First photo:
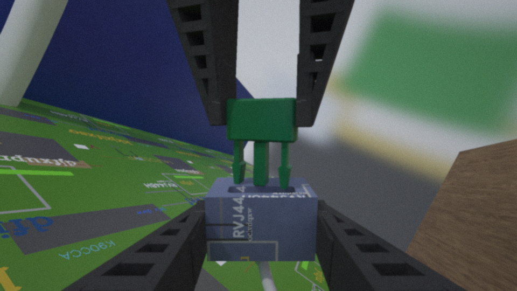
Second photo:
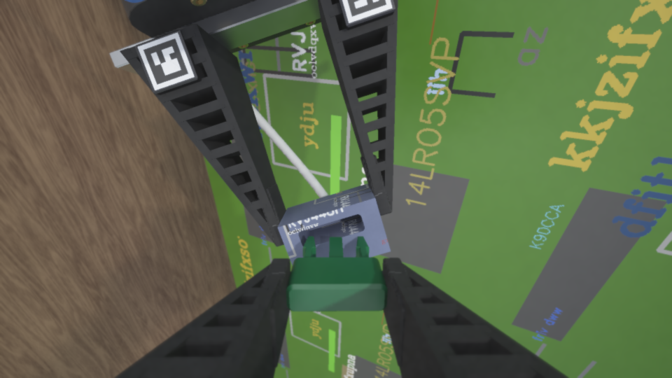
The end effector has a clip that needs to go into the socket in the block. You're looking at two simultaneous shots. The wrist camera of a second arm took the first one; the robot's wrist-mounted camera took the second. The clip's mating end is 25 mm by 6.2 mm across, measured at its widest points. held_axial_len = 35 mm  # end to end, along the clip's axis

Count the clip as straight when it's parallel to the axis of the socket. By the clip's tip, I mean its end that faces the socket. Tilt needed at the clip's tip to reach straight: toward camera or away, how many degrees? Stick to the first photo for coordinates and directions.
Away, 1.7°
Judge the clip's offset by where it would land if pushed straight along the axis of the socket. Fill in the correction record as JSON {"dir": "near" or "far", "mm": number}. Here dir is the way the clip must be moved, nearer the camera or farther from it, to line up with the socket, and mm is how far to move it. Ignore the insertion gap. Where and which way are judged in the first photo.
{"dir": "near", "mm": 5.4}
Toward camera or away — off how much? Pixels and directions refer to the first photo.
5.4 mm away from the camera.
